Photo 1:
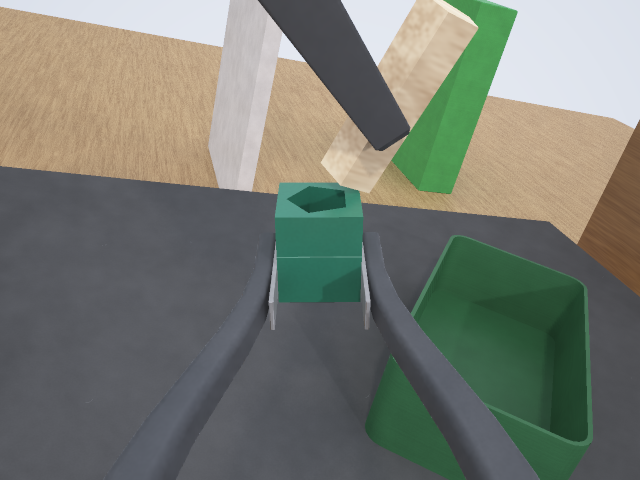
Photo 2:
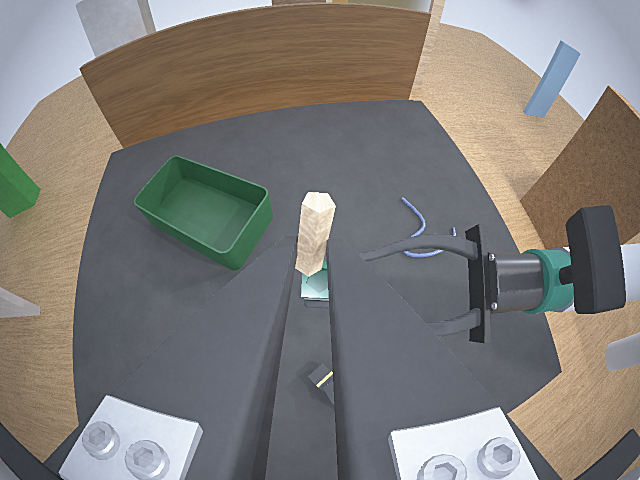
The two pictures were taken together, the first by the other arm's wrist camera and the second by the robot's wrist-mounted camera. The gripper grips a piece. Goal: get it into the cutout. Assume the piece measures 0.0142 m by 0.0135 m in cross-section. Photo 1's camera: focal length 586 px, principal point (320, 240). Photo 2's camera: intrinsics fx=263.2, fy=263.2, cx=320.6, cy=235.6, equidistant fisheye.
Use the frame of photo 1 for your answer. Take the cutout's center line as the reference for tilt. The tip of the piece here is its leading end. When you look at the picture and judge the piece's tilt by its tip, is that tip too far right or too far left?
The tip is too far left.
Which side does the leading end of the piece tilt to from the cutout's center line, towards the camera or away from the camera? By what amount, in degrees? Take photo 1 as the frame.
4 deg away
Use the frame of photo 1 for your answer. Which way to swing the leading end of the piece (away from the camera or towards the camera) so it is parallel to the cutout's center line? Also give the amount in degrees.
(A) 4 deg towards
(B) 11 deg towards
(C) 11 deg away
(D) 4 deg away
A
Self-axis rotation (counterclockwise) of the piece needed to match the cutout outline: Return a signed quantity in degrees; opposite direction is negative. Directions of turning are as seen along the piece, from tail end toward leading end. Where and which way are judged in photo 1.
-2
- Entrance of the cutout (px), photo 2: (319, 279)
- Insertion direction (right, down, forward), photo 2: [-0.05, 0.26, 0.96]
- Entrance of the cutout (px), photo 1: (318, 198)
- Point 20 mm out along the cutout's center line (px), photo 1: (318, 118)
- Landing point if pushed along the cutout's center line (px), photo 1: (346, 187)
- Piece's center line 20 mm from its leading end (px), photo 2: (312, 240)
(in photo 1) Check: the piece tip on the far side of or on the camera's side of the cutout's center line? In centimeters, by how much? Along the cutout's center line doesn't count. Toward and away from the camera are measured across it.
0.7 cm to the far side
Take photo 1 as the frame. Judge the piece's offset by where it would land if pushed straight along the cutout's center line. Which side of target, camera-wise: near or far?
Far.
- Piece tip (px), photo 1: (346, 174)
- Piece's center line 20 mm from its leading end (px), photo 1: (389, 107)
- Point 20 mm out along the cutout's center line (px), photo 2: (321, 275)
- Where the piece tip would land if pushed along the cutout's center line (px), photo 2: (308, 266)
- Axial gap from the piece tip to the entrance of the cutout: 0.3 cm
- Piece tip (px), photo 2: (308, 265)
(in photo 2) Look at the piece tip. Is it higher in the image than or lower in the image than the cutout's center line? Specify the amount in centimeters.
0.7 cm higher
